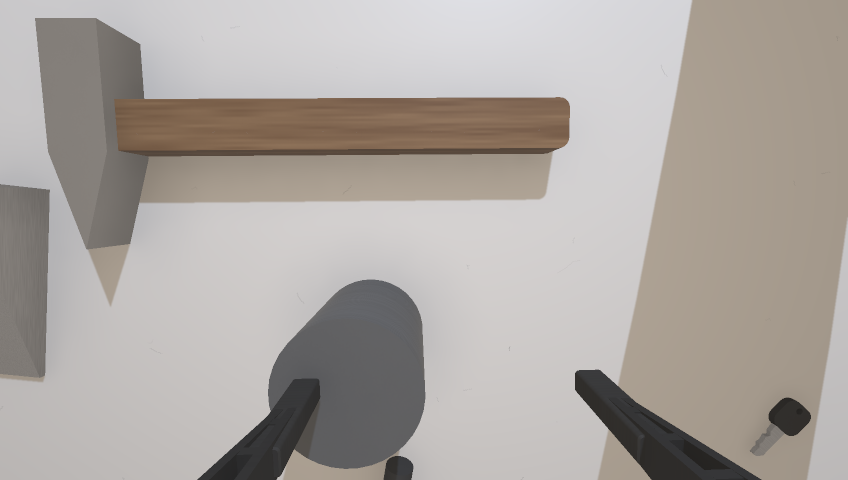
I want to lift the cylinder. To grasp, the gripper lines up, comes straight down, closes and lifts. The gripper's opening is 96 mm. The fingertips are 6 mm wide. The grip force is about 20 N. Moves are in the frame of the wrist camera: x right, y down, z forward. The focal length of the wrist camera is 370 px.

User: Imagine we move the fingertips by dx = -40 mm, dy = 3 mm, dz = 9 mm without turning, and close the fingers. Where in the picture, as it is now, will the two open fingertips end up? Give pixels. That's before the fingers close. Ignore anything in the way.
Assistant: [226, 388] and [466, 381]

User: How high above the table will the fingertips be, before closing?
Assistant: 69 mm

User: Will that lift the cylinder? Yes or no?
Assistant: Yes

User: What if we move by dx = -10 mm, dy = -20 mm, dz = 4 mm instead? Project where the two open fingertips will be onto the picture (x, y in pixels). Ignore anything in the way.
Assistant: [296, 332] and [543, 325]

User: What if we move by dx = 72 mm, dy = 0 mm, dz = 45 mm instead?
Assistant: [491, 352] and [682, 346]

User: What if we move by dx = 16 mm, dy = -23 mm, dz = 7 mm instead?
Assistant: [365, 322] and [606, 315]

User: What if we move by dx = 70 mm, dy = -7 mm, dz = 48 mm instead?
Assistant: [484, 336] and [672, 330]

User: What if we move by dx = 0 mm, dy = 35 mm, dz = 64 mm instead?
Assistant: [352, 406] and [527, 400]

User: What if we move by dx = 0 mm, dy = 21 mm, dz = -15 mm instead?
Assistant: [307, 468] and [592, 458]

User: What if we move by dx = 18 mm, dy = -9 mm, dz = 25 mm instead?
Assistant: [376, 346] and [592, 340]
